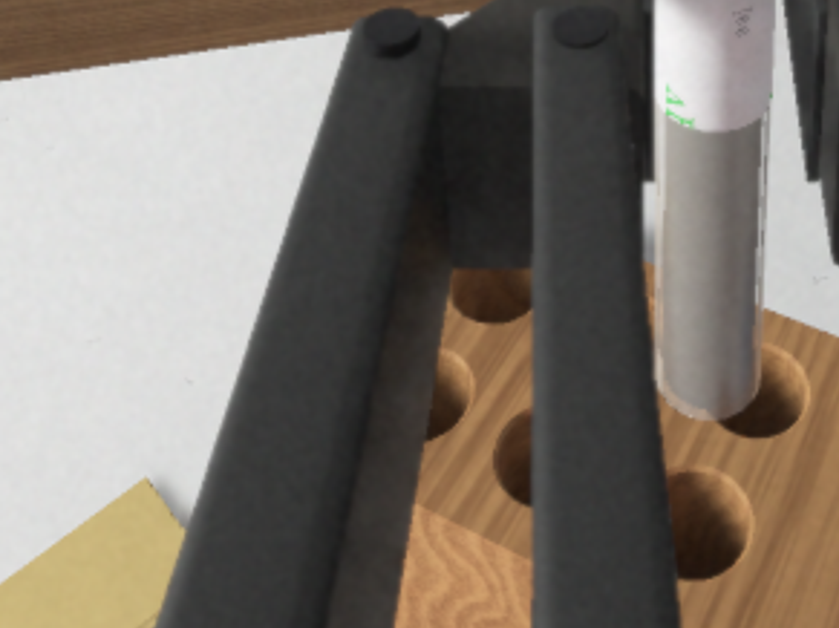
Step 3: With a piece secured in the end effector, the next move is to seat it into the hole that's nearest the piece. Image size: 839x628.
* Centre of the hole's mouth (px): (693, 521)
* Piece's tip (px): (707, 377)
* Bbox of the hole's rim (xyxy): [638, 468, 749, 577]
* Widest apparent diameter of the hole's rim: 112 px
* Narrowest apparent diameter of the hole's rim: 108 px
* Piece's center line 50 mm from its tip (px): (714, 68)
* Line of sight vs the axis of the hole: 34.6 degrees
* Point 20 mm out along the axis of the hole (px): (695, 412)
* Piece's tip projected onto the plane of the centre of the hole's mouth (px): (705, 480)
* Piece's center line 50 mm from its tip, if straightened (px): (714, 68)

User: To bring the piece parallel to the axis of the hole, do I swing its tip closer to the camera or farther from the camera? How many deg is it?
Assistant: 0.0 degrees

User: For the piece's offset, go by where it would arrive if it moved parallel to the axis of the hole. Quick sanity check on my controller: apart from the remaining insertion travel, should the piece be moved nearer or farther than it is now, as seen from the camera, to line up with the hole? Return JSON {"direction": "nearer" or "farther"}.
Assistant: {"direction": "nearer"}

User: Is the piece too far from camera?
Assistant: Yes

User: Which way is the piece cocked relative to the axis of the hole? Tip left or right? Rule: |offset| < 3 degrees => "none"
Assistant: none
